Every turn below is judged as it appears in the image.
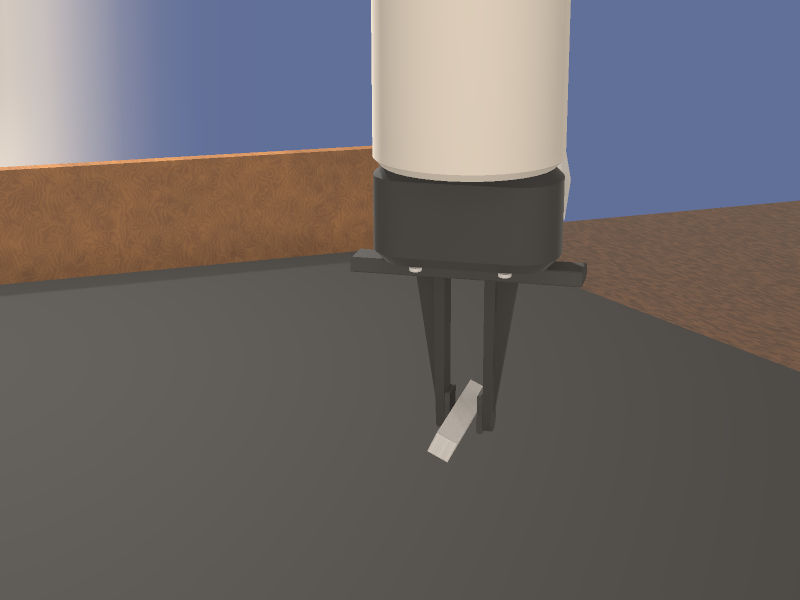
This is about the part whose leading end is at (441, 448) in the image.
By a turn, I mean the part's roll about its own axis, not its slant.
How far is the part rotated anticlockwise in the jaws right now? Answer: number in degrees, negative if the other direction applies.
-25

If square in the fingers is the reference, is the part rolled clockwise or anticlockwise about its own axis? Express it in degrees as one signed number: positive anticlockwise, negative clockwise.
-25

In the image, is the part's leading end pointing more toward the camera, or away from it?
toward
